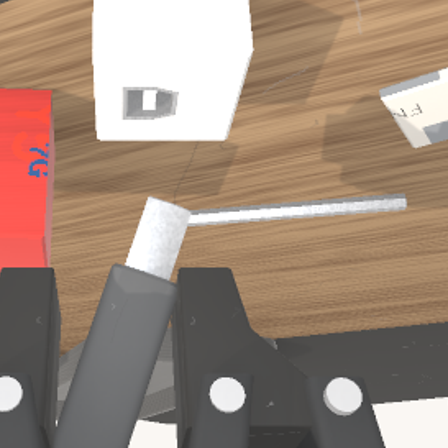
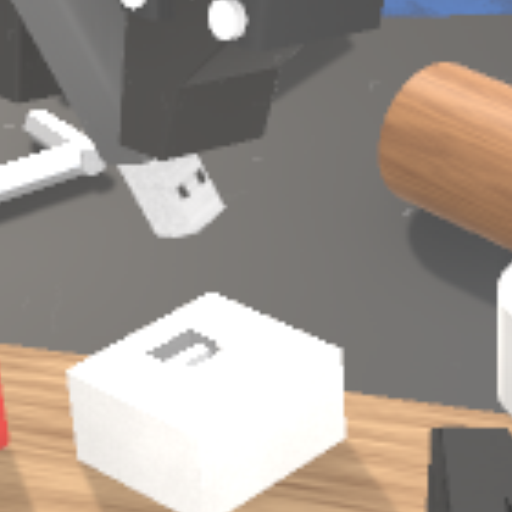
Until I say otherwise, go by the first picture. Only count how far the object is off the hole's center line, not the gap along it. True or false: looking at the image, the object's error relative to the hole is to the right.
True

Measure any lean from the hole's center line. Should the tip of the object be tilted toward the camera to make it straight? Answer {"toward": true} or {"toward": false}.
{"toward": false}

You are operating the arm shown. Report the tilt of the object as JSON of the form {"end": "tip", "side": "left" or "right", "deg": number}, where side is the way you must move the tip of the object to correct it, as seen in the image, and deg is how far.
{"end": "tip", "side": "left", "deg": 20}
